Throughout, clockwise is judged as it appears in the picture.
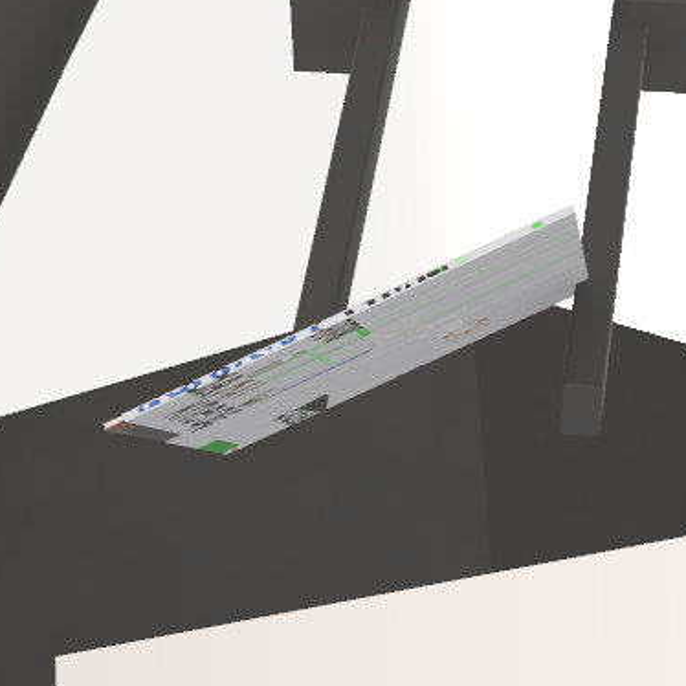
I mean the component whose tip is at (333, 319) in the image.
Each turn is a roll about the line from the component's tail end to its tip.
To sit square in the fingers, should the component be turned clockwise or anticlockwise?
clockwise
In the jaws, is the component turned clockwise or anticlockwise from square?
anticlockwise
